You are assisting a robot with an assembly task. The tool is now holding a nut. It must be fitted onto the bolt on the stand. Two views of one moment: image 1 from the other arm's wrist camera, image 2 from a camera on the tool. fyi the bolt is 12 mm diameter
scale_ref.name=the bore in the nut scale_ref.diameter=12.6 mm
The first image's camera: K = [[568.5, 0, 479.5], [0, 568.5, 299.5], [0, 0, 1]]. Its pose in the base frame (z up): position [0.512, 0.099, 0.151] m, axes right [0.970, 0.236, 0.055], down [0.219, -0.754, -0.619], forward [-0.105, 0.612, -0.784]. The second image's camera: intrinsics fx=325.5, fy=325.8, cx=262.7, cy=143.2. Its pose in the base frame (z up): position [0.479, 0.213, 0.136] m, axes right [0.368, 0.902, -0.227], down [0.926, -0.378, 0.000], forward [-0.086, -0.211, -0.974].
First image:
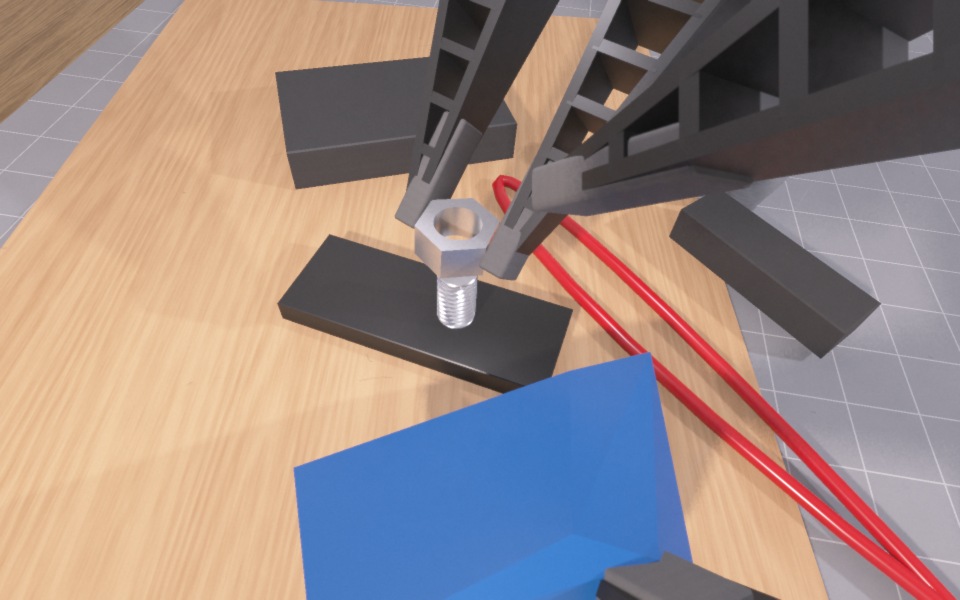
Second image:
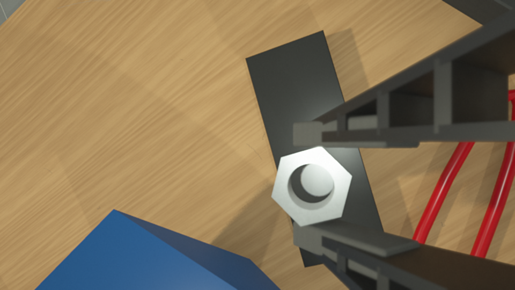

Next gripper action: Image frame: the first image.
Tilt the nut's rear end 2° to the near side, pivoting on its leading end. Shift the nut 0.7 mm right and 1.1 mm to the far side. Then slide it straight on.
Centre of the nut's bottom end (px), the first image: [455, 251]
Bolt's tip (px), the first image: [457, 270]
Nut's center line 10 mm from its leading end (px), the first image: [457, 223]
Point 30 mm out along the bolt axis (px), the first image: [460, 189]
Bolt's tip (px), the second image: [318, 178]
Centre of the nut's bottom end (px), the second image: [311, 182]
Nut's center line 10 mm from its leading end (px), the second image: [310, 186]
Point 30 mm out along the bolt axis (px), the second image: [310, 192]
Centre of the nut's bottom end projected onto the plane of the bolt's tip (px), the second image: [314, 179]
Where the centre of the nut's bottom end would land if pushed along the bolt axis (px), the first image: [455, 273]
